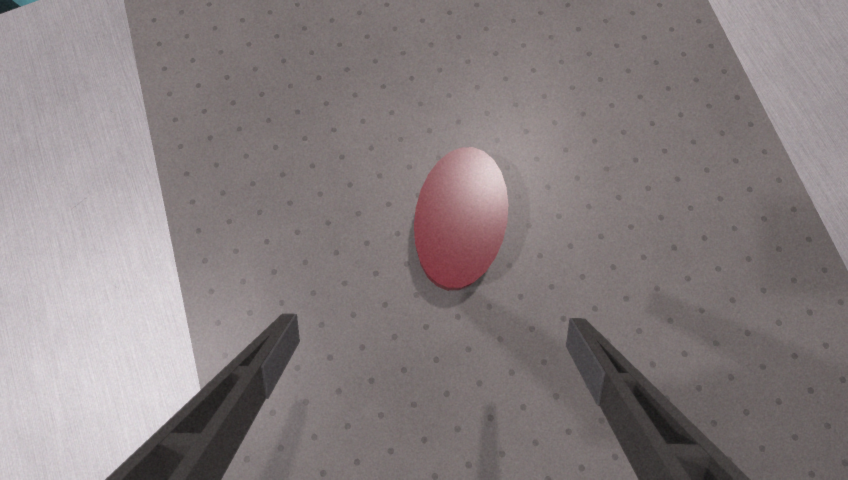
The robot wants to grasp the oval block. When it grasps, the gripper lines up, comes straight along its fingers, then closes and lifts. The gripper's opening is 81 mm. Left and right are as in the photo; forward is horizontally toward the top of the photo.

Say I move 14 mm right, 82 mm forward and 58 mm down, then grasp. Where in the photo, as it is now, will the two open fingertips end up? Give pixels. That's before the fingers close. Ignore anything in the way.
(376, 149) and (547, 151)

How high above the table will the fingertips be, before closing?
28 mm

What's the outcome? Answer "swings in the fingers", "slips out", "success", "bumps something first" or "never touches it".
never touches it
